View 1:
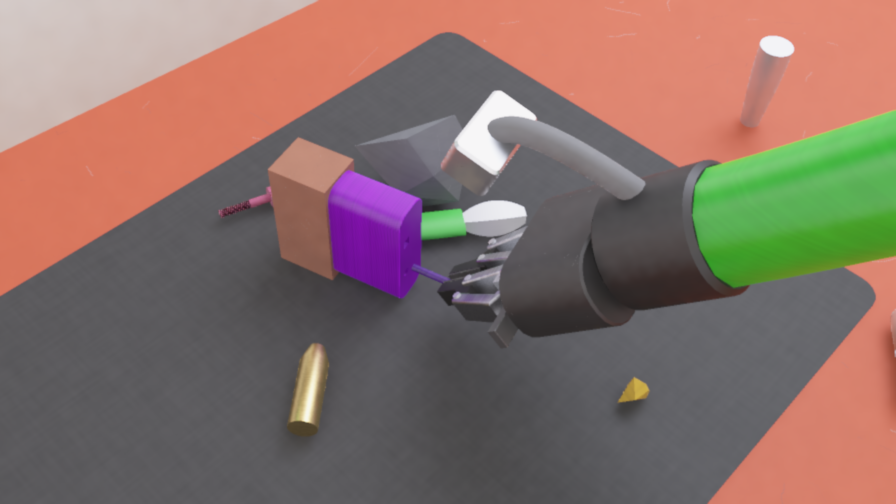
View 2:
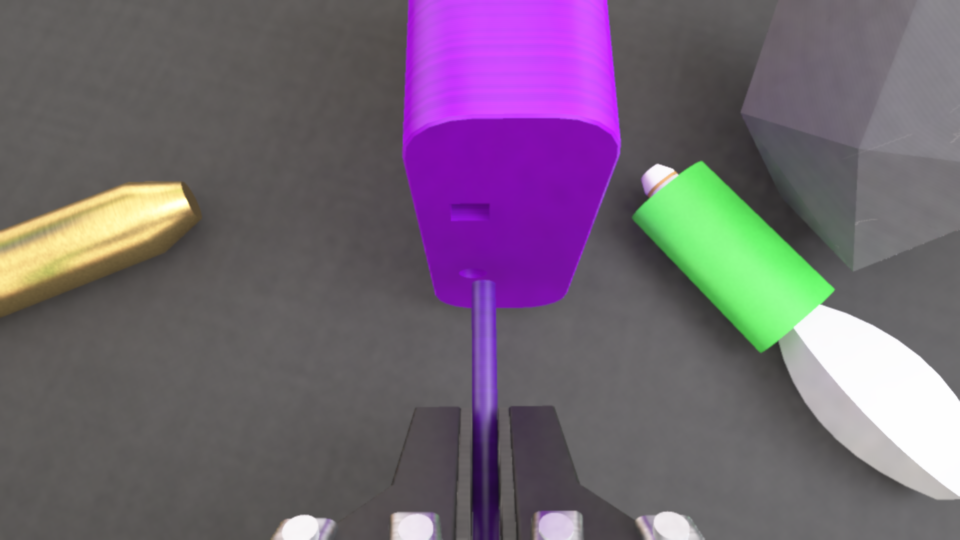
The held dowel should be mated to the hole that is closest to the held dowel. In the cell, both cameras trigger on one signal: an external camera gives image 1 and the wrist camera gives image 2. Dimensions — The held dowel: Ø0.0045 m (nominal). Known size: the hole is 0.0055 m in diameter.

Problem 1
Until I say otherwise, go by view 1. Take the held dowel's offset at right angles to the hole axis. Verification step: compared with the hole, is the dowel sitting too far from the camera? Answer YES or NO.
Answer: NO

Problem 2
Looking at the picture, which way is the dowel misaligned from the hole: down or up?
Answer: Up
